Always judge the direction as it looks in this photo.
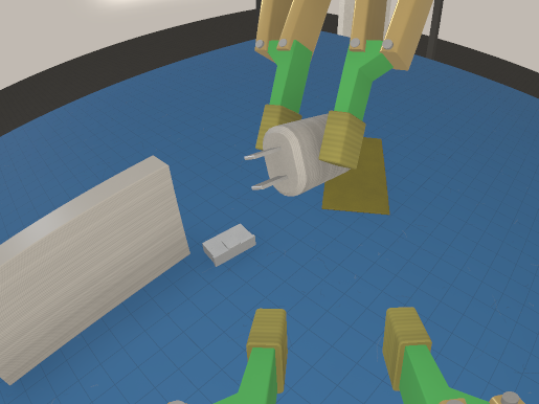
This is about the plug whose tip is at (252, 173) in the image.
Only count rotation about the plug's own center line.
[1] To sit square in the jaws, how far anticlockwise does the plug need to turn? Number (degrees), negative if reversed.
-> -15.2
